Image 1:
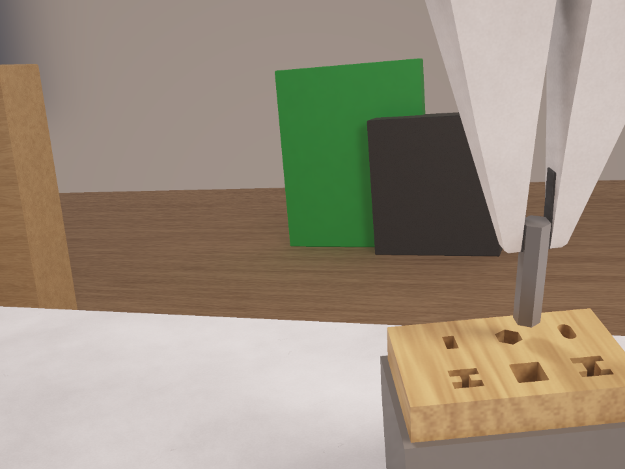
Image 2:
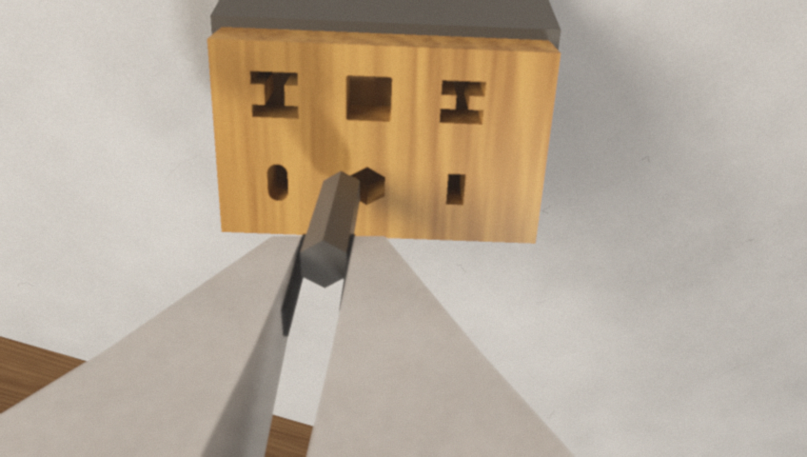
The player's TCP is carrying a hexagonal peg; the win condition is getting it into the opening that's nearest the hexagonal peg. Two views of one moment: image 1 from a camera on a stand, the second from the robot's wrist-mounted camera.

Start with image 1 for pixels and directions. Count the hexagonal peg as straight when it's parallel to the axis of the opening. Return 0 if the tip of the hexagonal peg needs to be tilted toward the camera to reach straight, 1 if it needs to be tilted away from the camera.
0
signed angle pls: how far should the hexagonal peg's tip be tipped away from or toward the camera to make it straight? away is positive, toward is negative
-2°
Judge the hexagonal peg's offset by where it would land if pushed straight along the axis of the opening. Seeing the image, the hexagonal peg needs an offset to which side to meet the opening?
The left
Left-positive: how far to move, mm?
5.1 mm
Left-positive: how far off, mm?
-5.1 mm
